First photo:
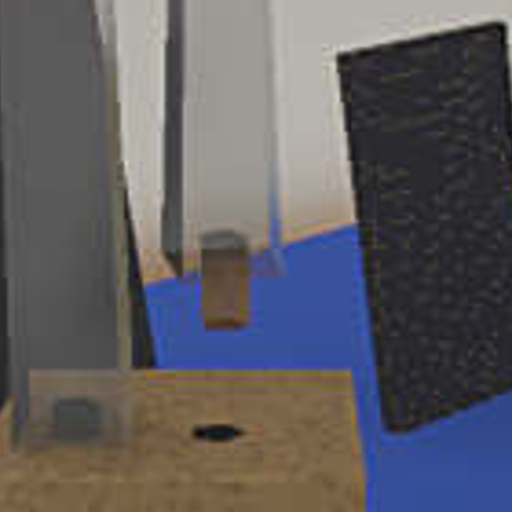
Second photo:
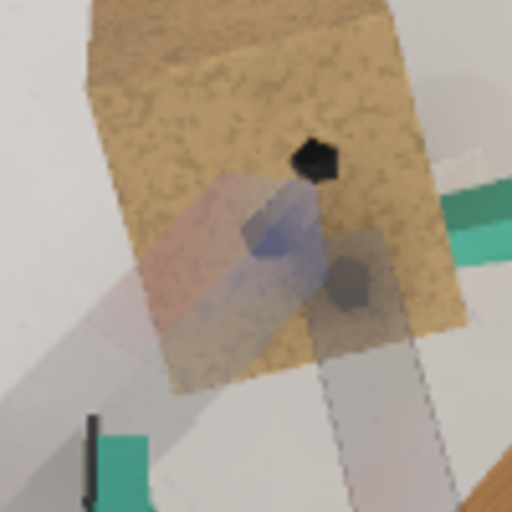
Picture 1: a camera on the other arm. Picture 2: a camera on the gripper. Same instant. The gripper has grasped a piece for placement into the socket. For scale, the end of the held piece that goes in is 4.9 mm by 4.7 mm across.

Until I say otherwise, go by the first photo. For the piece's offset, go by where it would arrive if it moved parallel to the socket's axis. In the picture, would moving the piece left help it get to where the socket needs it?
Yes

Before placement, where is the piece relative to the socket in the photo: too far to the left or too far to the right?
It's too far to the right.

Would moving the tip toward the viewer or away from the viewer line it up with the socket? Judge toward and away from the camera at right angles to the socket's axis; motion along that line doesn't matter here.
Toward

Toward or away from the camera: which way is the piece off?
Away from the camera

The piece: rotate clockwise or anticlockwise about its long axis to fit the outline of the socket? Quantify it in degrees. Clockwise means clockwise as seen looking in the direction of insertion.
7° anticlockwise

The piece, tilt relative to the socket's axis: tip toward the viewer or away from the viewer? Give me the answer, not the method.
Toward
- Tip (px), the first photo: (224, 324)
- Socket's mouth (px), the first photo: (217, 432)
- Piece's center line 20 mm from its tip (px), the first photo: (222, 139)
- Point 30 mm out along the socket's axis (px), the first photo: (213, 131)
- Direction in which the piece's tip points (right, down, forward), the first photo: [0.03, 0.95, -0.31]
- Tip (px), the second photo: (303, 196)
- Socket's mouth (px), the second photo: (315, 162)
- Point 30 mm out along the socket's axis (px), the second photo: (345, 274)
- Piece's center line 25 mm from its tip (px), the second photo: (183, 321)
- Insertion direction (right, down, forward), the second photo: [0.01, -0.24, 0.97]
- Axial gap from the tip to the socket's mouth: 10.5 mm
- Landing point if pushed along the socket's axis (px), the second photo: (295, 160)
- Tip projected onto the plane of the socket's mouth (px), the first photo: (225, 426)
